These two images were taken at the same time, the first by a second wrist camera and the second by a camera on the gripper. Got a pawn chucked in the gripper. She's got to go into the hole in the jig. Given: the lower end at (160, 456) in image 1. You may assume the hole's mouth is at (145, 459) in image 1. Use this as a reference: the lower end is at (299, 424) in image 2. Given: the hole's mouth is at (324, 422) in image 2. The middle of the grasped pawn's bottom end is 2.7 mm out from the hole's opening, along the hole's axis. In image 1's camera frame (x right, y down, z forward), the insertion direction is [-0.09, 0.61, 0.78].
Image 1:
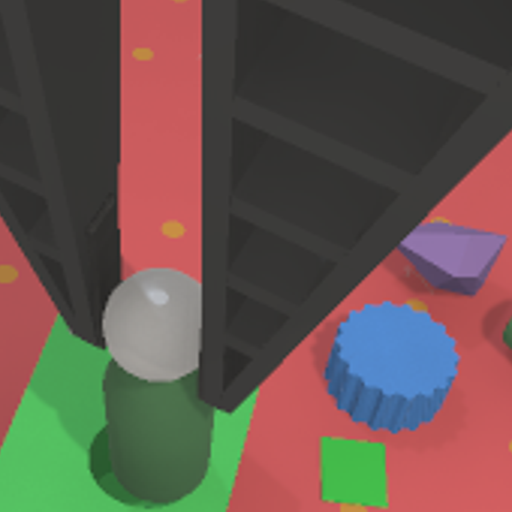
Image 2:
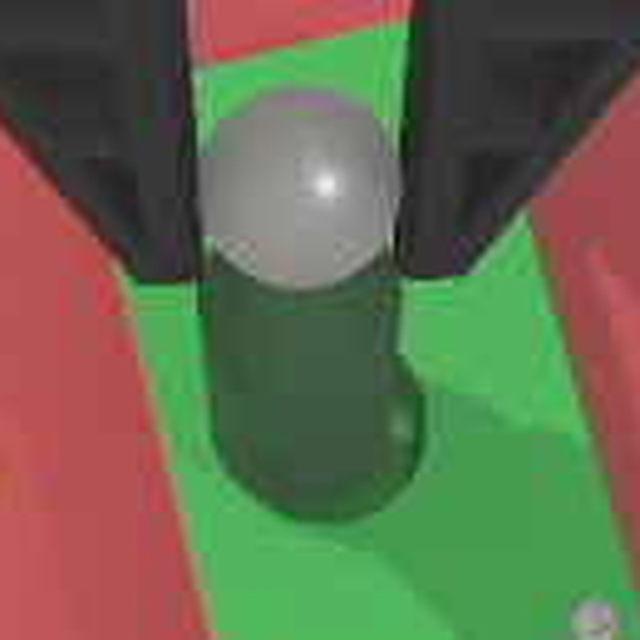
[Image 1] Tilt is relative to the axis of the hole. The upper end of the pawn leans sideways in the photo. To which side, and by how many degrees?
Left, 4°

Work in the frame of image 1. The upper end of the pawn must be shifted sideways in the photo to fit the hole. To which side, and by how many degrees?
Right, 4°

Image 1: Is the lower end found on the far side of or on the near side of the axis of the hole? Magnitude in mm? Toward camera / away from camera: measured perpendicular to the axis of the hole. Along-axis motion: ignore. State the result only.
Near side, 0.6 mm

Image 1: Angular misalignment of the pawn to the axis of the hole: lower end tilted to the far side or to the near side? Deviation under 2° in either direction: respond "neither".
Far side

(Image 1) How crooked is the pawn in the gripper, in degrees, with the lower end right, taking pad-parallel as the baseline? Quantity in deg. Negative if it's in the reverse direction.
0

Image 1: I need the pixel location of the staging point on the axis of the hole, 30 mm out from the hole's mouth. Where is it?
(159, 365)

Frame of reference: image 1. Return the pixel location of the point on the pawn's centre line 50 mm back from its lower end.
(159, 343)

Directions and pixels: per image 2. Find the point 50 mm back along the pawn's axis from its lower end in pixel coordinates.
(299, 220)

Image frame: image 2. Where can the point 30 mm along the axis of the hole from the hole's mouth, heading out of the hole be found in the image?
(338, 385)

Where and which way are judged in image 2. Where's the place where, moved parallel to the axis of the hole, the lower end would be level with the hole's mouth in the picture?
(299, 427)

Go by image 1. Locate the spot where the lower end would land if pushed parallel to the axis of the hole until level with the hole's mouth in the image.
(158, 464)

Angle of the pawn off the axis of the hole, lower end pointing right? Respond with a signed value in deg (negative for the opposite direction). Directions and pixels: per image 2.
2

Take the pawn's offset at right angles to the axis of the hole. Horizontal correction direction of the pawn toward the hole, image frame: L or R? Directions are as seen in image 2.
R
